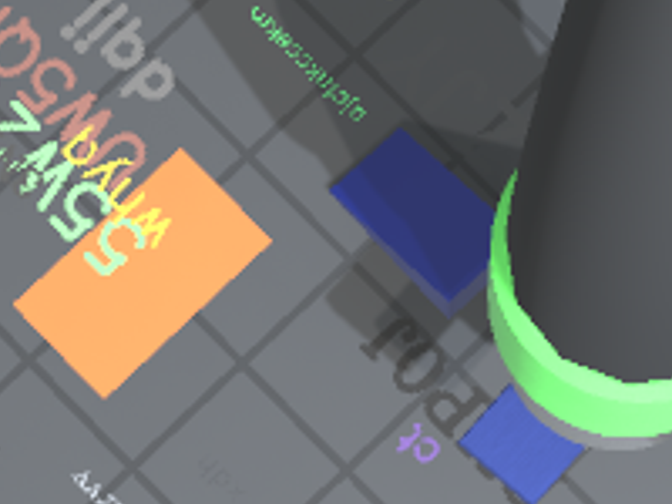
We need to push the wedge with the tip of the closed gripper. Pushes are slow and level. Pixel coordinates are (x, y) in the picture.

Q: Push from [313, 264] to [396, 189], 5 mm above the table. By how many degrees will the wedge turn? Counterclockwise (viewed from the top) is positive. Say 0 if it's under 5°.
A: -49
